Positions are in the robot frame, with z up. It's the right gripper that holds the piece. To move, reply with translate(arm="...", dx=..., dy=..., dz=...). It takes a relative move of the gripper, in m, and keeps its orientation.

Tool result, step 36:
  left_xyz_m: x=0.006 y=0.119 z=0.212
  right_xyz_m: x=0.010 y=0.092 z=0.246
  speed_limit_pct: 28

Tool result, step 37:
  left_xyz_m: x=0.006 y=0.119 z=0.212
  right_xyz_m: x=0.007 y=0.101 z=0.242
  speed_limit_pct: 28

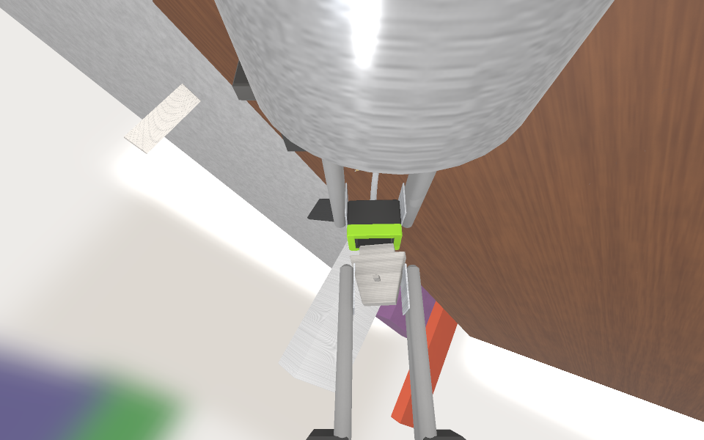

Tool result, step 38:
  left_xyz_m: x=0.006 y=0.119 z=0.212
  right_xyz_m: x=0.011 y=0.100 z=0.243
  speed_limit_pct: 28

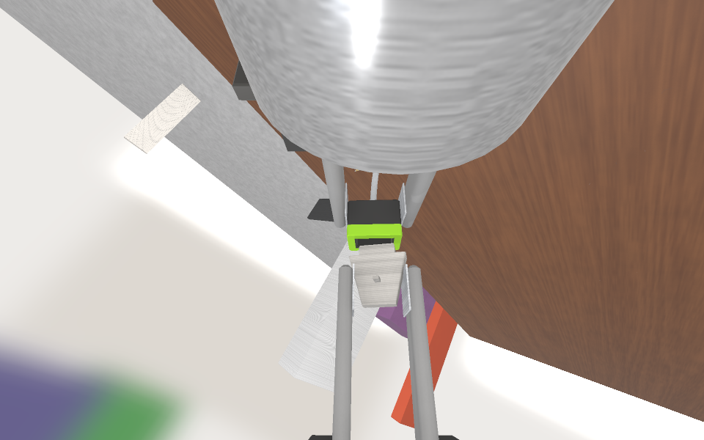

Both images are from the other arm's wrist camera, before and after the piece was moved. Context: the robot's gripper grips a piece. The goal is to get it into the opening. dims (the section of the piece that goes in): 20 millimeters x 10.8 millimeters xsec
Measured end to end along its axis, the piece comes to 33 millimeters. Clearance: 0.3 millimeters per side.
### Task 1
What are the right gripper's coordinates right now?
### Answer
x=0.011 y=0.100 z=0.243
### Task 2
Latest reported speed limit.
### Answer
28%
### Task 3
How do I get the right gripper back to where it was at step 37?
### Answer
translate(arm="right", dx=-0.004, dy=0.001, dz=-0.001)
